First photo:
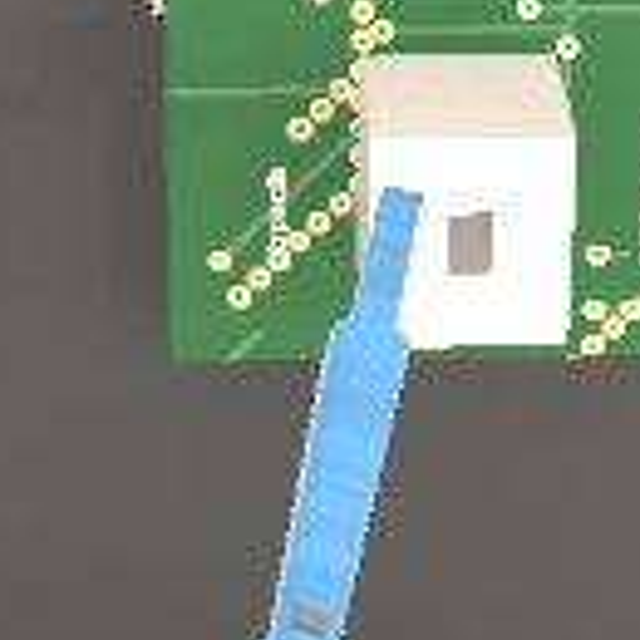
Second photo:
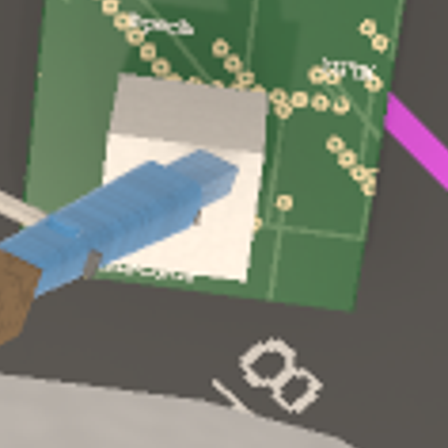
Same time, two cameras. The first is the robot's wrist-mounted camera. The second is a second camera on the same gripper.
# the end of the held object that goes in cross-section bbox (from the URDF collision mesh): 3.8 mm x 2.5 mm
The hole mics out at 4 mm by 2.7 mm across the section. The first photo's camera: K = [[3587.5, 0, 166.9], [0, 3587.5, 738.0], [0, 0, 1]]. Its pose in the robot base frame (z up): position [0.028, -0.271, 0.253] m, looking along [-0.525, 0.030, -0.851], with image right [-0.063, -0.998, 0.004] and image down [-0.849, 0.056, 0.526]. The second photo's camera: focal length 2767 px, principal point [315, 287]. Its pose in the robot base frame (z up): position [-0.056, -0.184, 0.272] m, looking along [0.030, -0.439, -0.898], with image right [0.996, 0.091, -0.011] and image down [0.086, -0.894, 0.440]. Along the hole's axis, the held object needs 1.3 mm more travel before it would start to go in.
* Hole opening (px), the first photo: [470, 243]
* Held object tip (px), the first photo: [397, 210]
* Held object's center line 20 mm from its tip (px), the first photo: [345, 448]
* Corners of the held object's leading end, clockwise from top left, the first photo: [383, 181], [424, 192], [411, 238], [370, 228]
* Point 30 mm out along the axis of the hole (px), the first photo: [513, 476]
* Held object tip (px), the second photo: [215, 170]
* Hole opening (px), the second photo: [177, 208]
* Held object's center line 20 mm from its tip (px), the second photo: [133, 211]
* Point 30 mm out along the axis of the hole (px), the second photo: [156, 371]
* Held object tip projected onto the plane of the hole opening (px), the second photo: [216, 164]
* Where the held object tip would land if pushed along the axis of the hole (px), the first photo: [396, 201]
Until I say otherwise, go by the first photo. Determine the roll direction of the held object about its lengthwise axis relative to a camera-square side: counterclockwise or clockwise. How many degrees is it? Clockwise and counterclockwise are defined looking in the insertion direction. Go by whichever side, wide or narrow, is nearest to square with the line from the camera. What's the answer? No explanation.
3.0 degrees clockwise
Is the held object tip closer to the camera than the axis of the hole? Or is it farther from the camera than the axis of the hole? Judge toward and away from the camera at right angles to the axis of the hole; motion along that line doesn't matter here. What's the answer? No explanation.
Closer
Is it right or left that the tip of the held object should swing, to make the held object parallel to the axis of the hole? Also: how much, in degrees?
14.1 degrees left
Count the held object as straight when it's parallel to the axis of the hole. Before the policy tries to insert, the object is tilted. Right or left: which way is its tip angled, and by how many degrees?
Right, 14.1 degrees
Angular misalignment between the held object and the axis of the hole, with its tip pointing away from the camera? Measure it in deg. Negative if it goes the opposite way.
-16.1
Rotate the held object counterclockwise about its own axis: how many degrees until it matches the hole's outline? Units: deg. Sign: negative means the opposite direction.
+12.0
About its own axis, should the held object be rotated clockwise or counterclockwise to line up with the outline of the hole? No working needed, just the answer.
Counterclockwise
